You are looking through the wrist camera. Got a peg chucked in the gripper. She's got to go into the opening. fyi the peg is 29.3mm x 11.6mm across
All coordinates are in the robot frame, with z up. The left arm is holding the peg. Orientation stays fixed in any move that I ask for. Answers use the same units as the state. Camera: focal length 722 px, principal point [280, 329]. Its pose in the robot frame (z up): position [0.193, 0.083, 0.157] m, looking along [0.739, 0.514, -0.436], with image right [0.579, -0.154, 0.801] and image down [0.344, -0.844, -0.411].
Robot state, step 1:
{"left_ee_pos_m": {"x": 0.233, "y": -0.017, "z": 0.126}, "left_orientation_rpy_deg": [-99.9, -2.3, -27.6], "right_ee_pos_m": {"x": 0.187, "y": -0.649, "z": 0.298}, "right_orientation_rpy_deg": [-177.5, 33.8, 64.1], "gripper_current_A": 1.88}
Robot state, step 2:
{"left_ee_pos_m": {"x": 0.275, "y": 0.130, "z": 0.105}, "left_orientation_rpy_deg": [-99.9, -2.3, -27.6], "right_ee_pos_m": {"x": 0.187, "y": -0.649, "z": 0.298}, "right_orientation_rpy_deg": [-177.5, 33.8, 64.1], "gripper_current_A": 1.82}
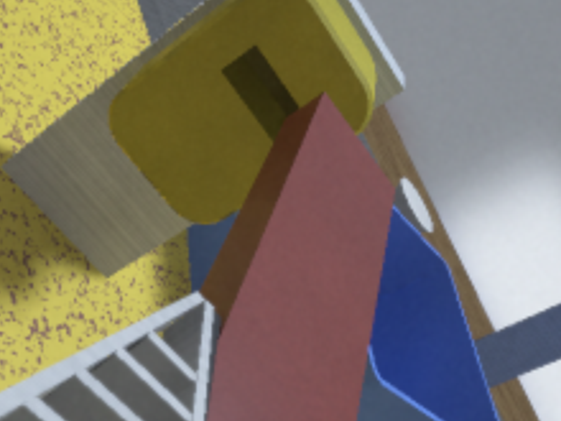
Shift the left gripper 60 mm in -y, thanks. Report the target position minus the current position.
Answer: {"x": 0.000, "y": -0.060, "z": 0.000}
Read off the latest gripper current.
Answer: 1.82 A
